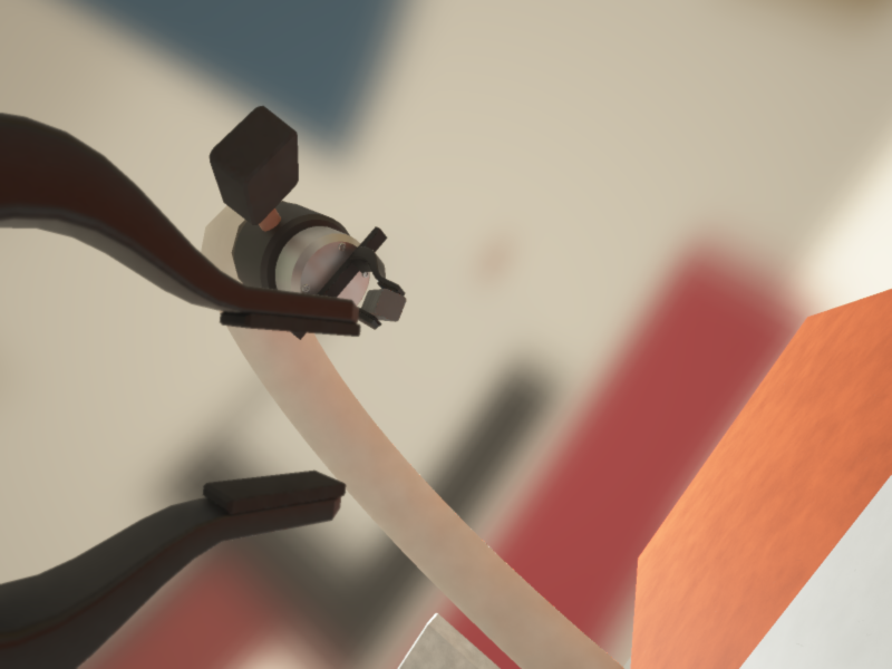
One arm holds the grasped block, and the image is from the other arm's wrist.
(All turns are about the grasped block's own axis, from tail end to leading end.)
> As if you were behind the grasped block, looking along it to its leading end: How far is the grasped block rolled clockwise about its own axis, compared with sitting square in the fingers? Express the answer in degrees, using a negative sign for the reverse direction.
18.2

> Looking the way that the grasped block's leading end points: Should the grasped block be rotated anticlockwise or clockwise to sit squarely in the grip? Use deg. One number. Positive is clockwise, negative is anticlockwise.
-18.2

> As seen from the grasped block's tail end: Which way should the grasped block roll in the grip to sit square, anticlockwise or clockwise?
Anticlockwise

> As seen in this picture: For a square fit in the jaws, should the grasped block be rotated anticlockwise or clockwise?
Clockwise
